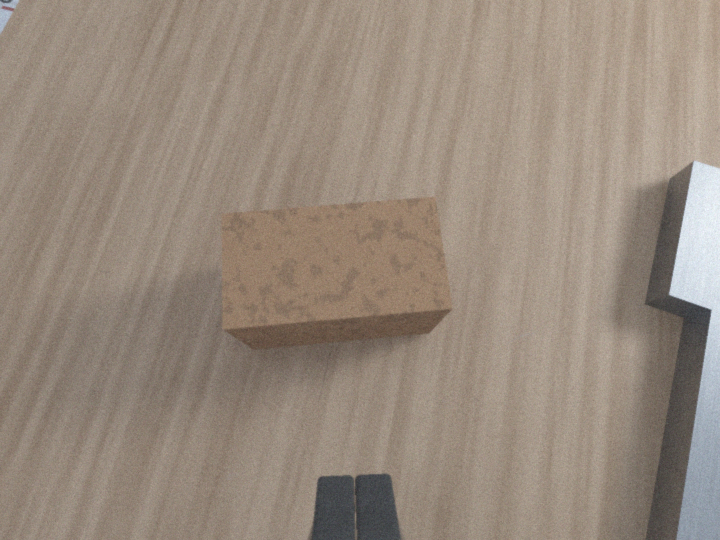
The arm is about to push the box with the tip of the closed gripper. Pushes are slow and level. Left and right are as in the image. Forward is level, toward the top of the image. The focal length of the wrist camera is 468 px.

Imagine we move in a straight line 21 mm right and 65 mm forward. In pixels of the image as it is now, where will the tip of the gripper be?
(423, 264)

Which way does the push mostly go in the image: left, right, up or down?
up

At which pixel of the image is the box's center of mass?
(336, 279)

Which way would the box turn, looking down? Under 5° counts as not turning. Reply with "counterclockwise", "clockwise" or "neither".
counterclockwise
